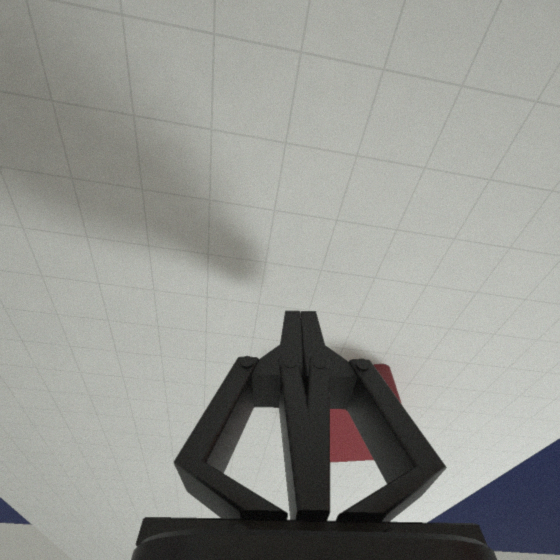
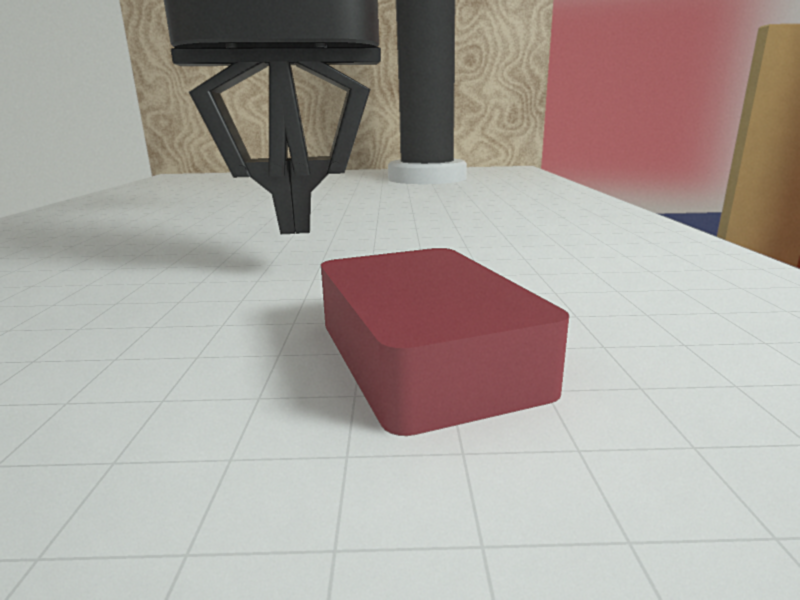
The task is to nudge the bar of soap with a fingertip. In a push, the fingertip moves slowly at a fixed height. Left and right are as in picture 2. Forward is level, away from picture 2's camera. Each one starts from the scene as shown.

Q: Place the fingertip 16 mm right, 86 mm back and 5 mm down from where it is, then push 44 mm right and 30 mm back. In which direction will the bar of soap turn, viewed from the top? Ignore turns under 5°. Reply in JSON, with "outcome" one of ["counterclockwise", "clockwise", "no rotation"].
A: {"outcome": "counterclockwise"}

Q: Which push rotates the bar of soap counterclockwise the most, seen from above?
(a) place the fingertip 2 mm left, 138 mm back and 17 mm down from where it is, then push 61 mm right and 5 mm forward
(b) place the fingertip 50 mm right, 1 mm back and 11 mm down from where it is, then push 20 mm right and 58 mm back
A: (a)

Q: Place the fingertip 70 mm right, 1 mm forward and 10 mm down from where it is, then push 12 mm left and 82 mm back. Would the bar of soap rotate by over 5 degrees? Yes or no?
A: No

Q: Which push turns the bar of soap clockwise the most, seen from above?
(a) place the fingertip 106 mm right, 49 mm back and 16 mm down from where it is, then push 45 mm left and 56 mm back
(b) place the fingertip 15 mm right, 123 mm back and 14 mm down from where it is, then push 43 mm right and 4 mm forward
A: (a)
